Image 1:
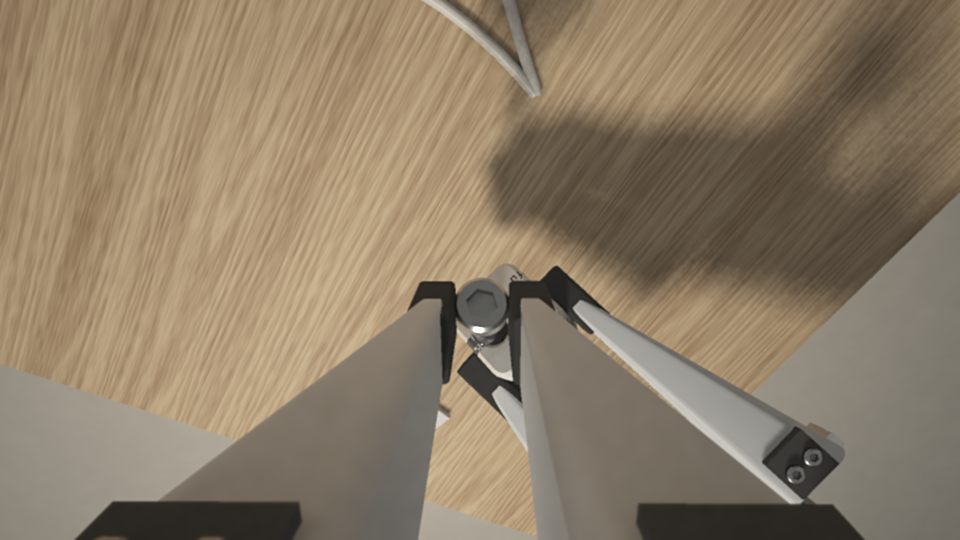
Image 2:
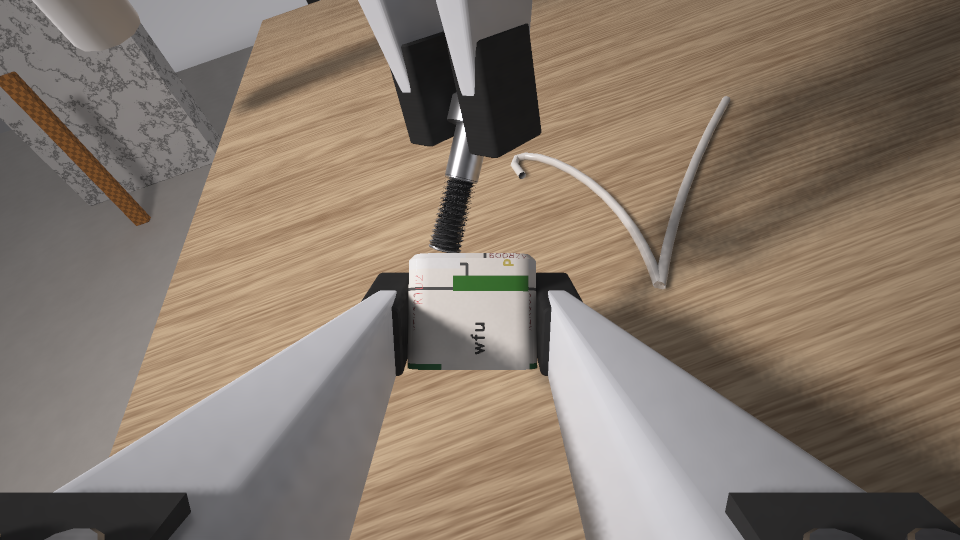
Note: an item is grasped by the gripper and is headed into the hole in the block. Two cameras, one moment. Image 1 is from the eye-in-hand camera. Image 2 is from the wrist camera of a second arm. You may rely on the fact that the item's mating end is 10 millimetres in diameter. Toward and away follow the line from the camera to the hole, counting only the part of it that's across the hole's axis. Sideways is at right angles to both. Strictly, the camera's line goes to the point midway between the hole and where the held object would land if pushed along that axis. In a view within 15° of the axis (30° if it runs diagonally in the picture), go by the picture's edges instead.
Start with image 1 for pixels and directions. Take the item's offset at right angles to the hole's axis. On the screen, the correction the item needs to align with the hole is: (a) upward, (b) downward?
(a) upward
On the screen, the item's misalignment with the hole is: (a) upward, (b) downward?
(b) downward
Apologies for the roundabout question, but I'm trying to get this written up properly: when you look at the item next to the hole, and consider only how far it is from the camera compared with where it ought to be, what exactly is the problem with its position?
It's too far from the camera
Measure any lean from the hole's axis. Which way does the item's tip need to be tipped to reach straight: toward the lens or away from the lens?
Toward the lens, by 19°.
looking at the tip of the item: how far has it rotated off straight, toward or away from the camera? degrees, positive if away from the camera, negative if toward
+19°
